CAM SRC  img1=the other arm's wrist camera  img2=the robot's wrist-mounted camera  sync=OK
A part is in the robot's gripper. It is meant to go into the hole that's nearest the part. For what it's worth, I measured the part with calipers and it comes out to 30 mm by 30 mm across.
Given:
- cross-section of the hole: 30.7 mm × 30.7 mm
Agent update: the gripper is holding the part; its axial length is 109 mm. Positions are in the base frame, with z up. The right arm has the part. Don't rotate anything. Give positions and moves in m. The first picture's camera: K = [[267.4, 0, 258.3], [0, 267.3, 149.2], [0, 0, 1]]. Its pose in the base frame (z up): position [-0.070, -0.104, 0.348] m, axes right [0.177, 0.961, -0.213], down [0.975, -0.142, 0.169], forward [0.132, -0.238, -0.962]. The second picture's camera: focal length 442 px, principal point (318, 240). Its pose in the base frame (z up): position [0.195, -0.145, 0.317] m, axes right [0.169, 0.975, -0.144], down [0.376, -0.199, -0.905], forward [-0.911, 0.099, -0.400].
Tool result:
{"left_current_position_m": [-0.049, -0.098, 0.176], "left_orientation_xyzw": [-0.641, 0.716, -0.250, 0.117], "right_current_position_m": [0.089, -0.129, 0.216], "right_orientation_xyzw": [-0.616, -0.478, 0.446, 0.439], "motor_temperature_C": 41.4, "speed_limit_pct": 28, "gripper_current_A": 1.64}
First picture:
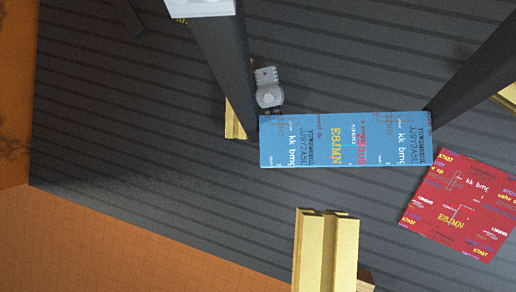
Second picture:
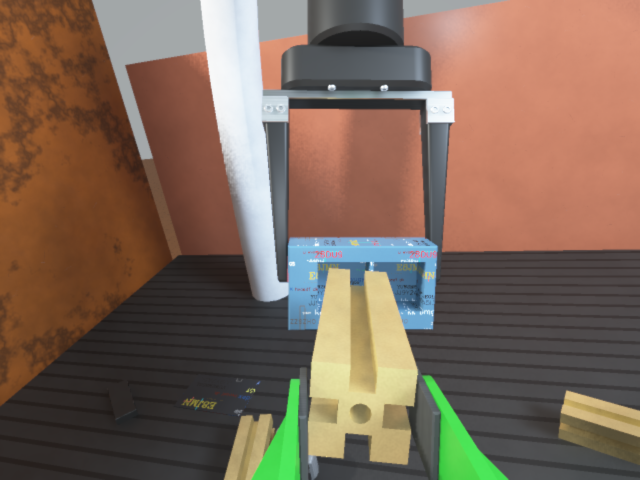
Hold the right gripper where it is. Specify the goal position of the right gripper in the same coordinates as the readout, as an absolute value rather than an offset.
[0.089, -0.129, 0.216]
